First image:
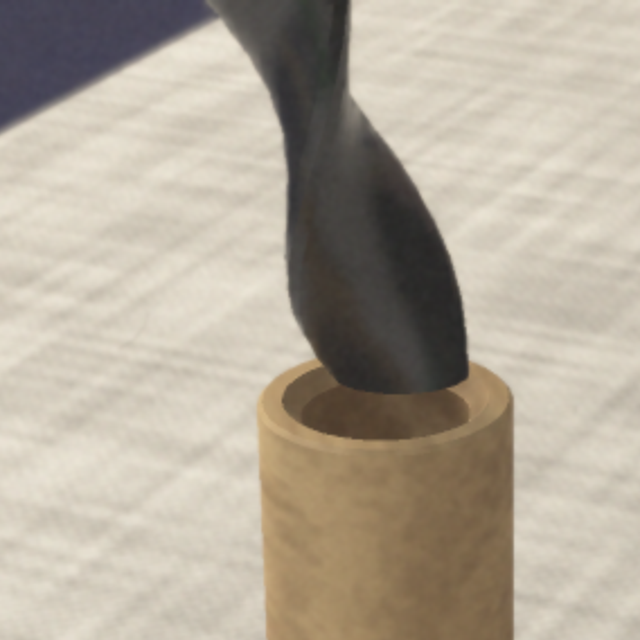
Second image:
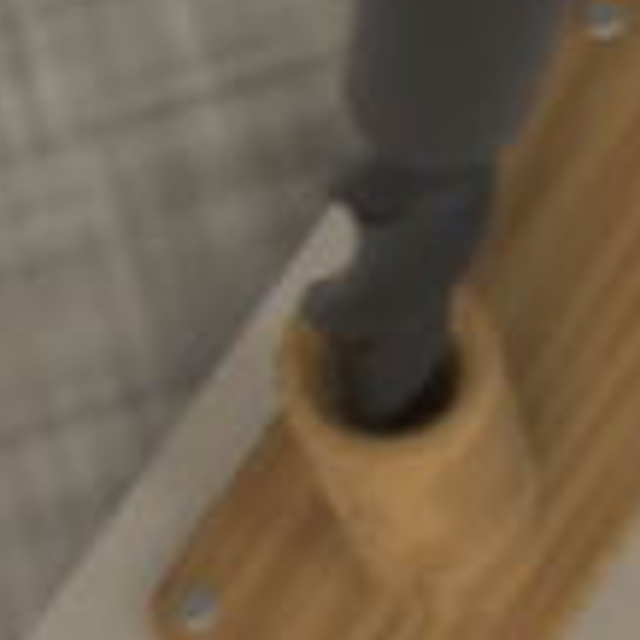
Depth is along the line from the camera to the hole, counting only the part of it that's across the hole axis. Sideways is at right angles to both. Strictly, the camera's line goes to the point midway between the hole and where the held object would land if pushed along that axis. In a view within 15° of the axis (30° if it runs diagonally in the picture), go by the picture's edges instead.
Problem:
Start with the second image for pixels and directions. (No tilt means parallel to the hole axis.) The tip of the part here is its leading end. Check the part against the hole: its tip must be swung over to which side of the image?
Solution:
Right
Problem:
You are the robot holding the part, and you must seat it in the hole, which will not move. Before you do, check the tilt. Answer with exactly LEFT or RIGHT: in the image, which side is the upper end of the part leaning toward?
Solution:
RIGHT
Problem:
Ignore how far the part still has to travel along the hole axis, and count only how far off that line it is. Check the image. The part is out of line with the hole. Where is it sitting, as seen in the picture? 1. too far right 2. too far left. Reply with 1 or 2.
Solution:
2
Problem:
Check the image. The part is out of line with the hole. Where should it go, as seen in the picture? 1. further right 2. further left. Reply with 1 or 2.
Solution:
1
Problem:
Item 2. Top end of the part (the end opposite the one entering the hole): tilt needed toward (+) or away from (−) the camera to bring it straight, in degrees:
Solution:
-12°
